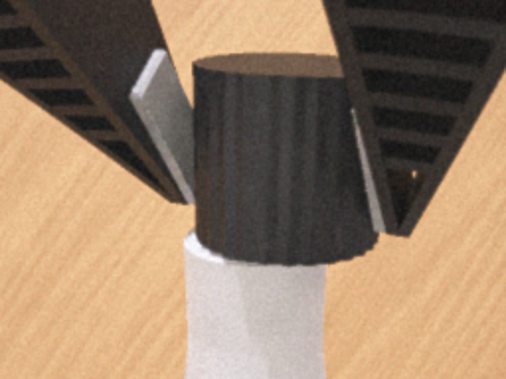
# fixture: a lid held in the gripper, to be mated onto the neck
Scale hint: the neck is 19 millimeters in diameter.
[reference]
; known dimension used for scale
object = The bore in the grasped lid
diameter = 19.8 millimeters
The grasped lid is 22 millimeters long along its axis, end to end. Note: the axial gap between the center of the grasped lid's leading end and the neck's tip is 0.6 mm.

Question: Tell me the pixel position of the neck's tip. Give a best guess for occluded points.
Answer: [255, 235]
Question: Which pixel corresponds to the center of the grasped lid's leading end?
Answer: [286, 231]
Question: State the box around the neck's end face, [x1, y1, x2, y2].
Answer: [183, 212, 328, 263]
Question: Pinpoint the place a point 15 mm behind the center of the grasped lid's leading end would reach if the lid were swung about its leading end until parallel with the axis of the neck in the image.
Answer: [289, 120]
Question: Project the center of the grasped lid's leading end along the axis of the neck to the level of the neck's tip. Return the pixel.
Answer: [286, 235]
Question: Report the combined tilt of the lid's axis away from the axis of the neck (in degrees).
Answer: 1
